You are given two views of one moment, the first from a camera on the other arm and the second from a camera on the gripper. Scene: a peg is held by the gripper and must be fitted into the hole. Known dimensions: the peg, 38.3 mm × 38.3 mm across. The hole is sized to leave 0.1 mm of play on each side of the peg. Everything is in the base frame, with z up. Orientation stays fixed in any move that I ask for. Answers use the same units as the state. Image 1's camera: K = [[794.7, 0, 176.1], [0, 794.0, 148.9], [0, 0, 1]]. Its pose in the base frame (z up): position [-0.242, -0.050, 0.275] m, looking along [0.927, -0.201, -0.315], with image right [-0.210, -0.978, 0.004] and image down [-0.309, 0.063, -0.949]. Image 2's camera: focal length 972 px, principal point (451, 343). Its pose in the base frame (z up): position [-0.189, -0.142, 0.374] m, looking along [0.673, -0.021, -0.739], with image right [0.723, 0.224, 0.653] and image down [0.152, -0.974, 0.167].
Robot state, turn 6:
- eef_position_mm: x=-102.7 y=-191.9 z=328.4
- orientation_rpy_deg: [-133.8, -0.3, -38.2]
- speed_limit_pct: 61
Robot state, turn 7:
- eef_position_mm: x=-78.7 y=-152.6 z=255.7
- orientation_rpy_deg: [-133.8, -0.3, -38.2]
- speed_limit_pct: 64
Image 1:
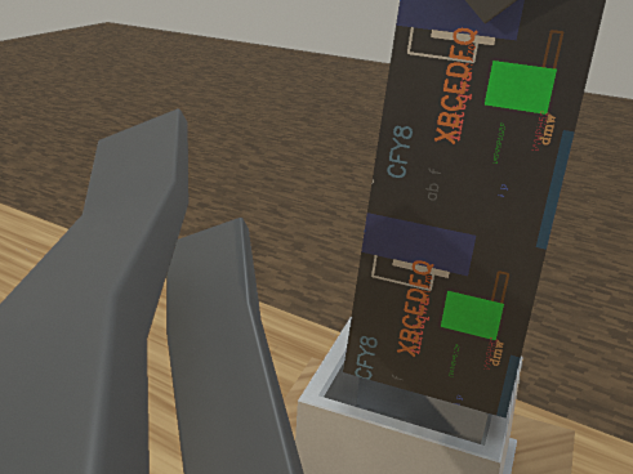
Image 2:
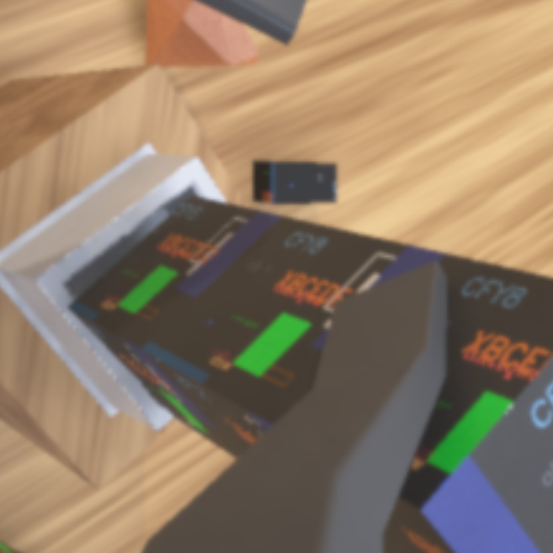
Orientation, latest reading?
[-133.8, -0.3, -38.2]
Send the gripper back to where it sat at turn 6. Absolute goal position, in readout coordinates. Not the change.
x=-102.7 y=-191.9 z=328.4
